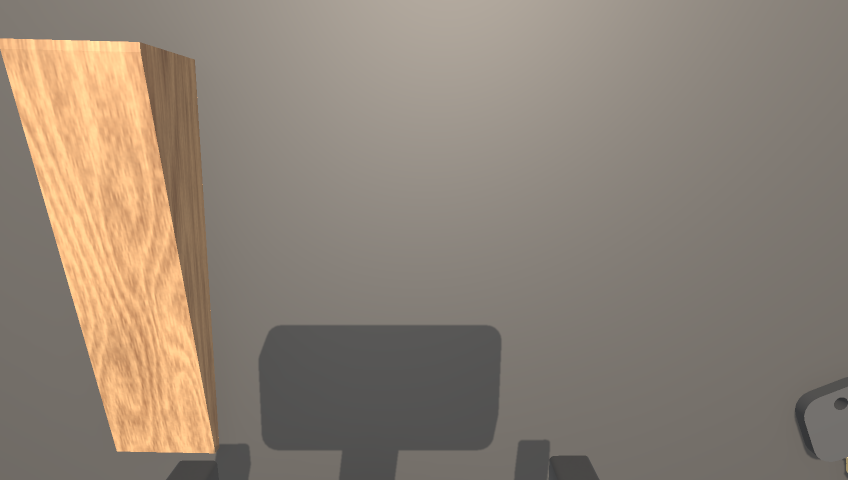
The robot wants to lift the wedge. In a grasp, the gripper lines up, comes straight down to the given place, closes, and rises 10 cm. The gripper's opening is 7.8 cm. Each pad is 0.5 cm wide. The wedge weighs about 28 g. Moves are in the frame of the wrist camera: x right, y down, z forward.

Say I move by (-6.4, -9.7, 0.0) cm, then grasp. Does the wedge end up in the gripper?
Yes.

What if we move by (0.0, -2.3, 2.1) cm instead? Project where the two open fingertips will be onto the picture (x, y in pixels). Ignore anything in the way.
(248, 358) and (530, 354)

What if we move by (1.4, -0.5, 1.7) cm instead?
(296, 425) and (585, 421)
